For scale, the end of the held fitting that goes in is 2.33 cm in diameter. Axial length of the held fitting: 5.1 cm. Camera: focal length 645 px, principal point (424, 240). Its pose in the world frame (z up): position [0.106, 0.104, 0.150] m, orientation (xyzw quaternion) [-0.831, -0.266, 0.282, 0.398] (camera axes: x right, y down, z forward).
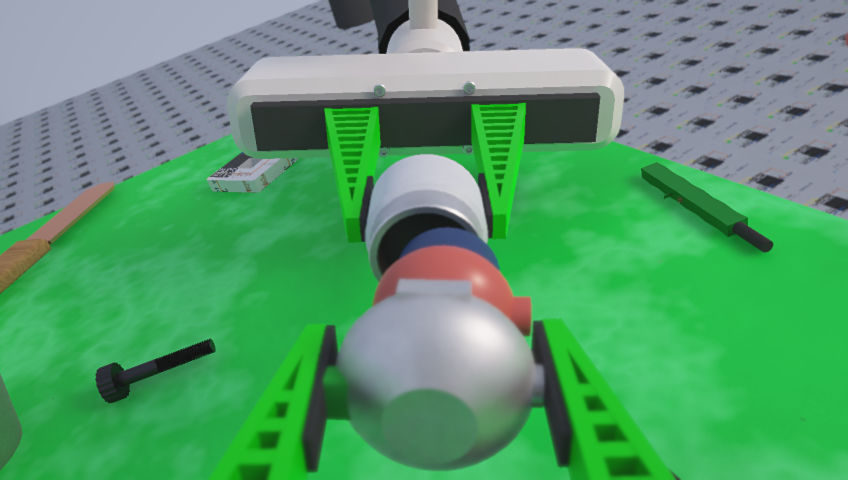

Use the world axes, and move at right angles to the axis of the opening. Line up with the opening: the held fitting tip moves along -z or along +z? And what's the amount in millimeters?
-z, 1.2 mm
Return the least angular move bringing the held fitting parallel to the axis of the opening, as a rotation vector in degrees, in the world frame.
[3, 3, 5]
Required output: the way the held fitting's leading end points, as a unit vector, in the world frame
[-0.64, 0.76, -0.14]
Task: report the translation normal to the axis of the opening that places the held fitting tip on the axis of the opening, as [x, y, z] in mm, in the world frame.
[-3.8, -3.9, -1.2]
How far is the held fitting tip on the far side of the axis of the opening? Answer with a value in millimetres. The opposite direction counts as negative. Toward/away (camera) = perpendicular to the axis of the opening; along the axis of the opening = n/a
-2.4
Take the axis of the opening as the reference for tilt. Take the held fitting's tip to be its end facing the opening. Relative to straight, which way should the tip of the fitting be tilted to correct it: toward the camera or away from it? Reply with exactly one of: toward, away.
toward
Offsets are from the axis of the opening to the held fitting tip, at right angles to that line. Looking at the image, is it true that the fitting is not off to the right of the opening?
No
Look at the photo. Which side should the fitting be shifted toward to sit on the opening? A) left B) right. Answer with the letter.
A
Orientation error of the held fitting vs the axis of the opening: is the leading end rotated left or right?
Right
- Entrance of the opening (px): (426, 257)
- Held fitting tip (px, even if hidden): (448, 271)
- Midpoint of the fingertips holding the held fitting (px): (434, 337)
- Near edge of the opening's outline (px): (424, 214)
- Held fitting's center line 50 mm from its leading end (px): (429, 422)
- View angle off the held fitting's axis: 29°
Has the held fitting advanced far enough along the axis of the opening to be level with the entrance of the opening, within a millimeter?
No
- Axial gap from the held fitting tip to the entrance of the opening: 11.0 mm
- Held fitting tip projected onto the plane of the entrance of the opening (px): (447, 248)
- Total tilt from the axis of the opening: 6°
